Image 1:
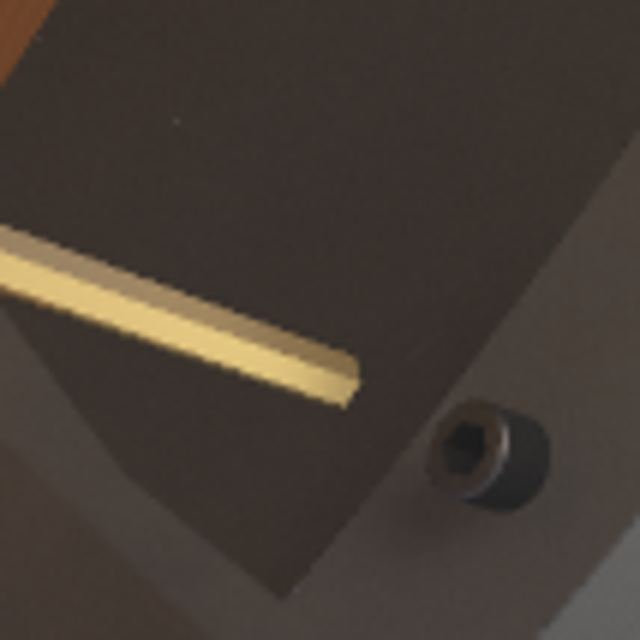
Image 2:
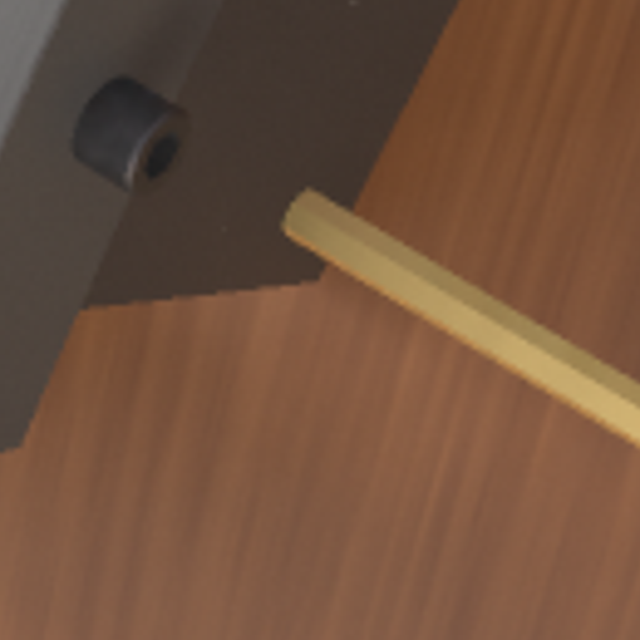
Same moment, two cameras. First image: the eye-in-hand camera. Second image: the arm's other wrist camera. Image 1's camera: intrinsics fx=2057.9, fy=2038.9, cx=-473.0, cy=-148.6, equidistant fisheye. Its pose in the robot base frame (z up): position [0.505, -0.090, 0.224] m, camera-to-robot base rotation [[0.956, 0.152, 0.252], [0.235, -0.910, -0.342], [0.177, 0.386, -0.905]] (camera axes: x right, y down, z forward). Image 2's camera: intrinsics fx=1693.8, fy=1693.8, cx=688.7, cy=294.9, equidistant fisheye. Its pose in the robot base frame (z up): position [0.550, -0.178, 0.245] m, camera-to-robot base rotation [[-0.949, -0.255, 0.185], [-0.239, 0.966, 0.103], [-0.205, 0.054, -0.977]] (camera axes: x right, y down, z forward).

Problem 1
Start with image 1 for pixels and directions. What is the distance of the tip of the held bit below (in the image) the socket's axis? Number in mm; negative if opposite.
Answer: -1.8
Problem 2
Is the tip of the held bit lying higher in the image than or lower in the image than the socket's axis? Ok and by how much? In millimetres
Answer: higher, 1.8 mm
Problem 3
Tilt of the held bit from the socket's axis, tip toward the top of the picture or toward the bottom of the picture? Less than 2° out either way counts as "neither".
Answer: neither
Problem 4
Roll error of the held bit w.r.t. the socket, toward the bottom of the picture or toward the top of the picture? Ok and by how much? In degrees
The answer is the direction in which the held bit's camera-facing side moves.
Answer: Hard to tell from this view: somewhere between 24.0° up and 6.0° down. A closer look or another angle would help.
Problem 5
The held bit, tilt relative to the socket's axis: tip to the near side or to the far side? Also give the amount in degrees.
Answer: 0.0°
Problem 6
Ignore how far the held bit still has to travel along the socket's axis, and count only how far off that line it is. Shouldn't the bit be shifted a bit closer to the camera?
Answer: Yes
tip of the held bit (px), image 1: [342, 381]
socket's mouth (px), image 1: [464, 448]
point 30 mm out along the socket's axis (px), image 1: [207, 360]
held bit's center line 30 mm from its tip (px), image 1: [62, 280]
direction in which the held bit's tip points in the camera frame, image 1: [0.86, 0.38, 0.33]
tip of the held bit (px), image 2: [295, 210]
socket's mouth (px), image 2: [162, 155]
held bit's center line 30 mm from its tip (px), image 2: [603, 394]
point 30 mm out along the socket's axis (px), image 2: [464, 339]
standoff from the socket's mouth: 10.5 mm
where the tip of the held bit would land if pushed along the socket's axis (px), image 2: [198, 151]
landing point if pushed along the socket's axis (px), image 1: [424, 410]
